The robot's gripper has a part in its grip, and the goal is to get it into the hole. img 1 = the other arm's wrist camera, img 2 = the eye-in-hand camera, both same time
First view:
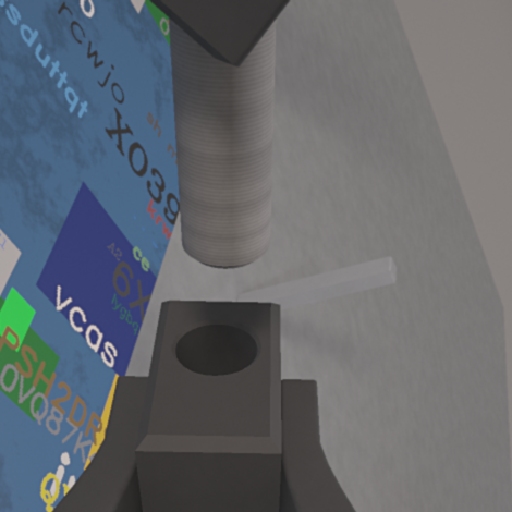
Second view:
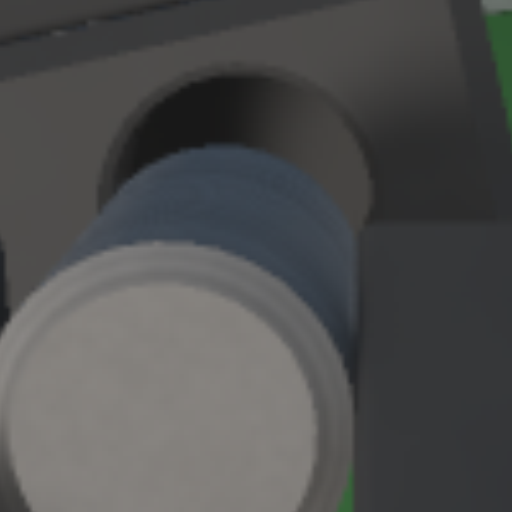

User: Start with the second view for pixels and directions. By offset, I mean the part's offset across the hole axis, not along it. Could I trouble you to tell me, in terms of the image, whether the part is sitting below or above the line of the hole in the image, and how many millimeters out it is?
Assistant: Below, 2 mm
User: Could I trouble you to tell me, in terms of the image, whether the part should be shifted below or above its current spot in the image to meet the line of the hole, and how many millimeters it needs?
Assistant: Above, 2 mm
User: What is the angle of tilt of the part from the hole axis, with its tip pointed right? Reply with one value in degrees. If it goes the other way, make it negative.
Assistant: 0
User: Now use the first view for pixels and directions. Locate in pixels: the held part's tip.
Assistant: [226, 249]
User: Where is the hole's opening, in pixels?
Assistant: [216, 346]
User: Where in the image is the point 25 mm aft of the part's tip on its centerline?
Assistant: [223, 103]
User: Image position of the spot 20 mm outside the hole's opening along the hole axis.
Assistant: [213, 254]
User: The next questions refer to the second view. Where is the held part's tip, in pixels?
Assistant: [224, 282]
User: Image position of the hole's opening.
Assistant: [241, 205]
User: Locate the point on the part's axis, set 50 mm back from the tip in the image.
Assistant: [170, 418]
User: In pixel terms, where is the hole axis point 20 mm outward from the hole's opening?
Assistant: [226, 238]
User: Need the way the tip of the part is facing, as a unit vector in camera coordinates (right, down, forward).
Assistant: [-0.05, -0.11, 0.99]
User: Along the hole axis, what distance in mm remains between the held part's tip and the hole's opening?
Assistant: 21 mm
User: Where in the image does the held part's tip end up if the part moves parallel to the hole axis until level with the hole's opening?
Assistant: [239, 243]
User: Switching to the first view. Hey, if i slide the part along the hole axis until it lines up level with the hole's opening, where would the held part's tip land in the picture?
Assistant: [227, 348]
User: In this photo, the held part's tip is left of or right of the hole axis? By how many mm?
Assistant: right, 2 mm
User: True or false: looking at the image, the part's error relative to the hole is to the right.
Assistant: True
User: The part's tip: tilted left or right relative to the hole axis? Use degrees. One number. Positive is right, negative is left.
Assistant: 0
